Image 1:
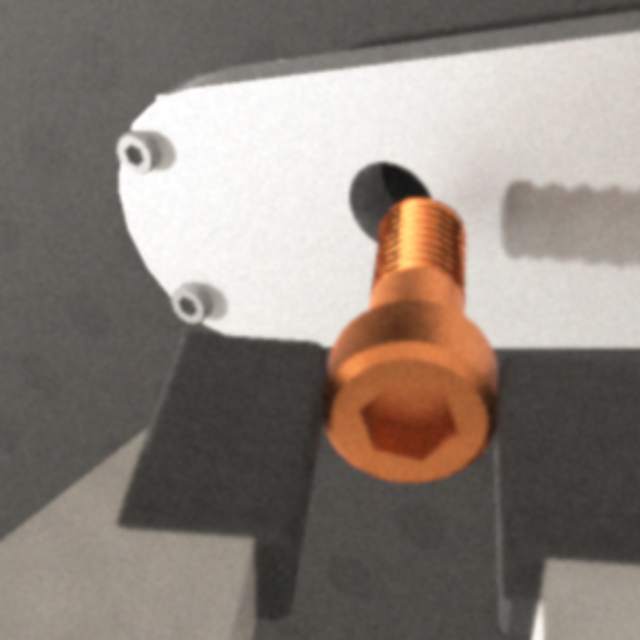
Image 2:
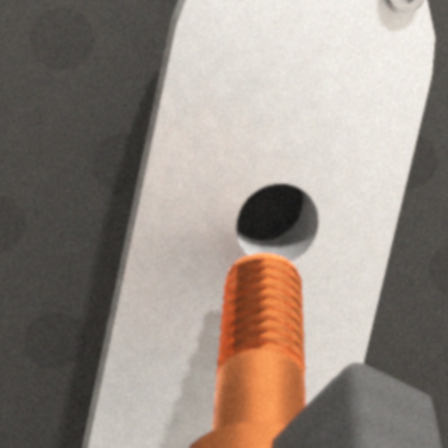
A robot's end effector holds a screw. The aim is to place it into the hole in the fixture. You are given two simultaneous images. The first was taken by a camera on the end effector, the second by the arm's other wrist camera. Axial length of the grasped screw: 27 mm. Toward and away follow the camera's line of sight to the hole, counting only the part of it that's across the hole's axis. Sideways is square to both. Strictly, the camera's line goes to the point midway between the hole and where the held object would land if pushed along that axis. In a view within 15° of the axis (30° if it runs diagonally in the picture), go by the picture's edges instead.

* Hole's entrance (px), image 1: (391, 206)
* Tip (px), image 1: (422, 235)
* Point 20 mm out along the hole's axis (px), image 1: (280, 307)
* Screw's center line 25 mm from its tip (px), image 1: (410, 406)
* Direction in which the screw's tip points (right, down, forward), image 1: [0.04, -0.54, 0.84]
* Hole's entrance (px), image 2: (277, 224)
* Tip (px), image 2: (263, 280)
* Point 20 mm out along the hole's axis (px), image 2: (330, 312)
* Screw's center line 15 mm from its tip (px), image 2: (260, 411)
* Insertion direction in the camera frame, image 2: [-0.21, -0.13, 0.97]
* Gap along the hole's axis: 3.9 mm
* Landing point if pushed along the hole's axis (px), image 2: (256, 265)
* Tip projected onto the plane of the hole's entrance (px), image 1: (440, 217)
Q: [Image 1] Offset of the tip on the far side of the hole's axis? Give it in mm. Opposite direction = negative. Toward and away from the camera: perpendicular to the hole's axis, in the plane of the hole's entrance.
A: -3.2
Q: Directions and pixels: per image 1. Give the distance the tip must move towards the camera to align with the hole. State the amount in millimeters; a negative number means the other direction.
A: -3.2
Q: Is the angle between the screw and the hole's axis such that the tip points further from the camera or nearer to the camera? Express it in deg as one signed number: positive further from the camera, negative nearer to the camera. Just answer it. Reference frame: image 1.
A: +14
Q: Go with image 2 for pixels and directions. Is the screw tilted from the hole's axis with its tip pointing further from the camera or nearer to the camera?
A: Nearer
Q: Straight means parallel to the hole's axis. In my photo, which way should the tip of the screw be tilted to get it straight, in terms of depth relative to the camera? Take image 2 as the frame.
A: Away from the camera
